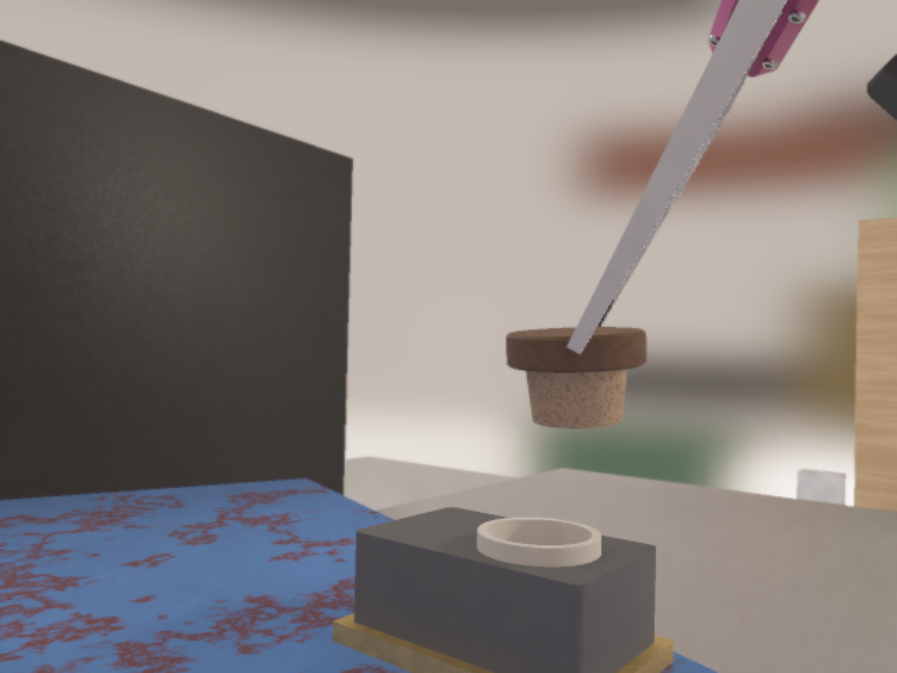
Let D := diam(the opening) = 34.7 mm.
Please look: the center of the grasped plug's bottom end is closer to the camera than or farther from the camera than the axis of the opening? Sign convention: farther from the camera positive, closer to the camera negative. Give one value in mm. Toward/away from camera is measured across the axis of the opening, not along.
12
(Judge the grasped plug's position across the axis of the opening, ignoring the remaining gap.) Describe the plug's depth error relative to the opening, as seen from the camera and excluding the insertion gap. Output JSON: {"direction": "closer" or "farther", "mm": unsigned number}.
{"direction": "farther", "mm": 12}
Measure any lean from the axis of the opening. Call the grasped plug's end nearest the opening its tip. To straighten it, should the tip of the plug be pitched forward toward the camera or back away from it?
The tip should be pitched forward toward the camera.
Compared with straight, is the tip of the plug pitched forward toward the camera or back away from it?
The tip is pitched back away from the camera.
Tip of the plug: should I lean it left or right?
Left.
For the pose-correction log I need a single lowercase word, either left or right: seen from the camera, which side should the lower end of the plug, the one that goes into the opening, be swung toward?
left
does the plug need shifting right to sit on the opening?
no
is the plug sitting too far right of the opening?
yes
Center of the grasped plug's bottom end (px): (576, 419)
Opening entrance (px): (538, 531)
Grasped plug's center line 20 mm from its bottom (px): (575, 362)
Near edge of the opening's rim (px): (537, 545)
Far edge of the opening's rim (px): (540, 519)
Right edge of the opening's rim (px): (592, 534)
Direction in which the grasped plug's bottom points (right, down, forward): [0.04, 1.00, 0.09]
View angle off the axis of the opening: 76°
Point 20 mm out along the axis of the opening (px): (540, 470)
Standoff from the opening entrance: 36 mm
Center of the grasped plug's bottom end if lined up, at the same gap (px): (541, 421)
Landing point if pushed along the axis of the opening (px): (574, 524)
